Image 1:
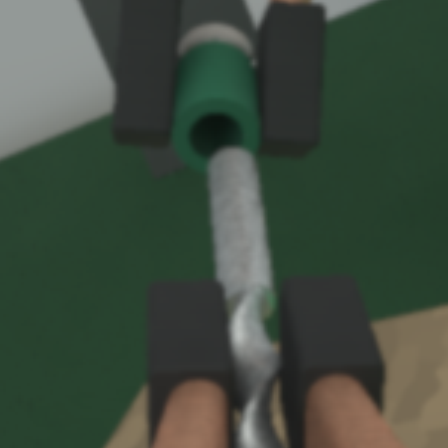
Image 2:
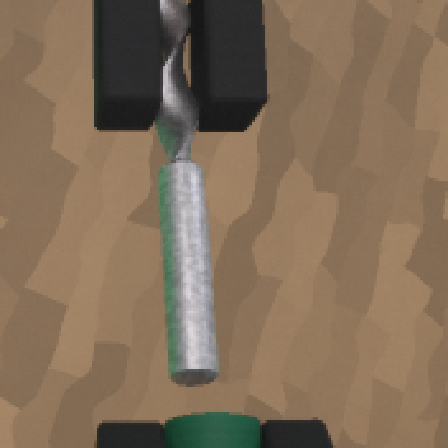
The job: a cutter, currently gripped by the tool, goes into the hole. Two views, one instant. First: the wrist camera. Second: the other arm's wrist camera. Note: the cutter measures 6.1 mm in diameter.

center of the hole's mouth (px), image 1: x=216, y=136
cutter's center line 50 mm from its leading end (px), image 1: x=261, y=443

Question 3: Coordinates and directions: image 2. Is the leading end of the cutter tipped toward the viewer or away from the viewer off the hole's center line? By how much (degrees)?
toward, 1.2 degrees
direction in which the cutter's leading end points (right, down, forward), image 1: [0.02, -0.48, 0.88]
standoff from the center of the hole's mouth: 5.6 mm
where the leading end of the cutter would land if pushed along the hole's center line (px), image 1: x=231, y=143
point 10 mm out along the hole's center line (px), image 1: x=217, y=176
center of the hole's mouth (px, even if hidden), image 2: x=212, y=423
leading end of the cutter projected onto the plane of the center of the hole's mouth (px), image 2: x=194, y=425
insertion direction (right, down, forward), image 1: [0.06, -0.45, 0.89]
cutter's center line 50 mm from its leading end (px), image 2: x=171, y=32

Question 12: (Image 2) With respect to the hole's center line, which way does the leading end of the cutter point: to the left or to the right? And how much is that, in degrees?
right, 2.5 degrees

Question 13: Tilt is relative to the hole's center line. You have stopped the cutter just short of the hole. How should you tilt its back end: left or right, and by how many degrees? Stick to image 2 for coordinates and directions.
Right, 2.5°
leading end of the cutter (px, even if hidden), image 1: x=232, y=165
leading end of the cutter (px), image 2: x=194, y=380
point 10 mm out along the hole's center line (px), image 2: x=210, y=343
